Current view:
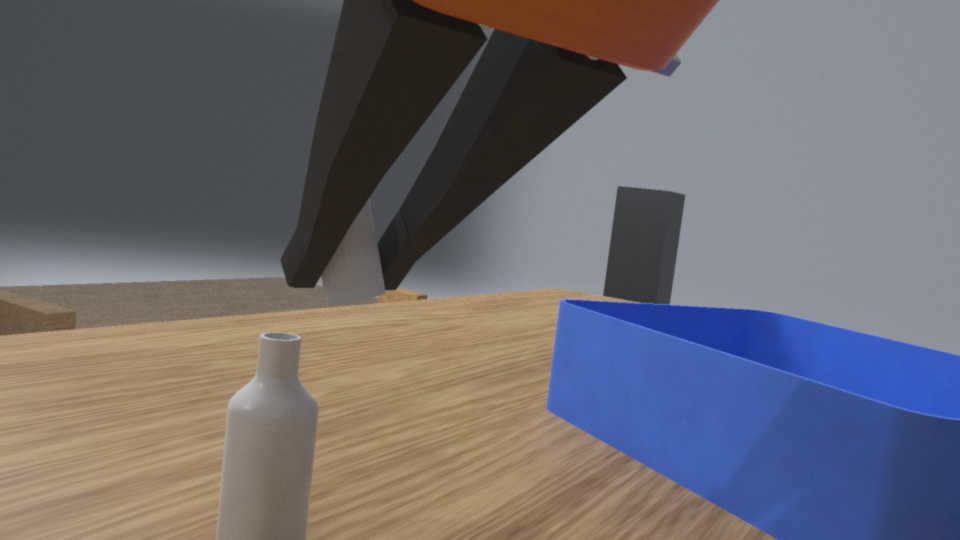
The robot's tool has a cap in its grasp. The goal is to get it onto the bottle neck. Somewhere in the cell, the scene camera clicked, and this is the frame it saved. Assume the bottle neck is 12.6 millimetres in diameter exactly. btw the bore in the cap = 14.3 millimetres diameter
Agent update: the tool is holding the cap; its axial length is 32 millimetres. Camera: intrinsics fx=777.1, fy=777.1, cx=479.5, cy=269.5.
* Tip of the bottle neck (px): (280, 336)
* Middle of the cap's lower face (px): (356, 298)
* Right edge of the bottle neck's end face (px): (301, 337)
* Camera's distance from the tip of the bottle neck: 24.9 cm
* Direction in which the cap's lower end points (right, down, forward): [0.16, 0.98, 0.08]
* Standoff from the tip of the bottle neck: 12.0 mm
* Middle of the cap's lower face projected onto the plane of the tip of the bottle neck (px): (352, 333)
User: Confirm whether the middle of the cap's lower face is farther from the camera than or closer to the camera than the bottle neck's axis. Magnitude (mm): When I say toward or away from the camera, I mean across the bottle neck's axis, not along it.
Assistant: Farther, 14.0 mm
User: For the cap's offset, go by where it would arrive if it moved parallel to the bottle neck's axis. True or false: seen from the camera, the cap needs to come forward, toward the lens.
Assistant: True
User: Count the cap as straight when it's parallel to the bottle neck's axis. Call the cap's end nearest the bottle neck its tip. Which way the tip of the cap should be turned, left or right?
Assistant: It should be turned to the left.
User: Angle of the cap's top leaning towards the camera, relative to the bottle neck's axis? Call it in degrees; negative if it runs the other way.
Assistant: -3
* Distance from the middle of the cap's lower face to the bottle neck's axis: 26.3 mm
